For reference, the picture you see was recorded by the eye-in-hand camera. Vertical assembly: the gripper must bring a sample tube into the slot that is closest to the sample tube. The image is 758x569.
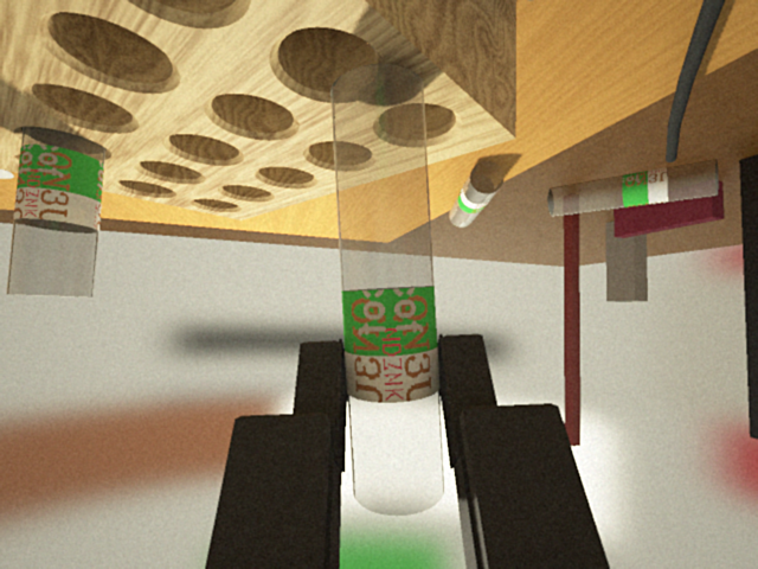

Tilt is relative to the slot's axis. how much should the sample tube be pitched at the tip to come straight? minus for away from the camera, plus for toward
-4°

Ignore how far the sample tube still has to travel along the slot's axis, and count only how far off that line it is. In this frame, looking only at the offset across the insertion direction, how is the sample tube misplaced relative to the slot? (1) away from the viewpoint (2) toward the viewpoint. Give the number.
1

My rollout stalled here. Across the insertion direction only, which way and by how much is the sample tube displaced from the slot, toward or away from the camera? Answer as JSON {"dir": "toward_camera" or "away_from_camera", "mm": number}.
{"dir": "away_from_camera", "mm": 3.6}

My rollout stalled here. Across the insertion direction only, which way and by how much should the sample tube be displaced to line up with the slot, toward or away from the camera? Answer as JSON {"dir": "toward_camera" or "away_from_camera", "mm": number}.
{"dir": "toward_camera", "mm": 3.6}

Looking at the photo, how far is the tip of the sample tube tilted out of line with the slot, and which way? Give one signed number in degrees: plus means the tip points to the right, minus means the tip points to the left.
-5°

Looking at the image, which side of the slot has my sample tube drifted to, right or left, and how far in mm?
Right, 13.1 mm

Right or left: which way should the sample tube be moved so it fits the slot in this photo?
left
